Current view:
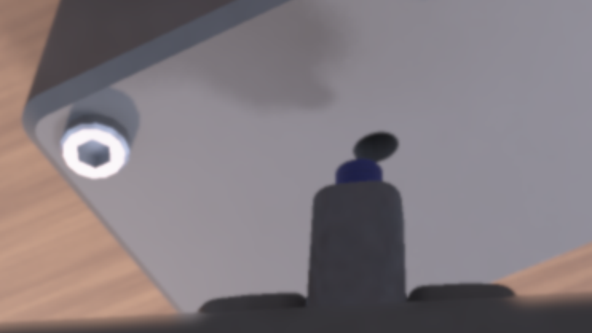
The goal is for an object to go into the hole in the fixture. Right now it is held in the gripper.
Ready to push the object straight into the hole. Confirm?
Not yet. Tilt the object's tail end 2° farther from the camera, pivoting on its tip. Turn it 22° counterclockwise, as seen from its tail end. Move the object 1.4 mm right and 3.0 mm farther from the camera. Then guide it straight in.
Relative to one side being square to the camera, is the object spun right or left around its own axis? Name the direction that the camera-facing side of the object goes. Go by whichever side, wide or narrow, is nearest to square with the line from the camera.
Left
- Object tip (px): [359, 172]
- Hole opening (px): [375, 147]
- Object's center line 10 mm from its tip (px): [357, 253]
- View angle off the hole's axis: 37°
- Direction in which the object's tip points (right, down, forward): [-0.02, -0.53, 0.85]
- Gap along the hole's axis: 7.2 mm
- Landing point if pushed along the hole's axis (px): [358, 118]
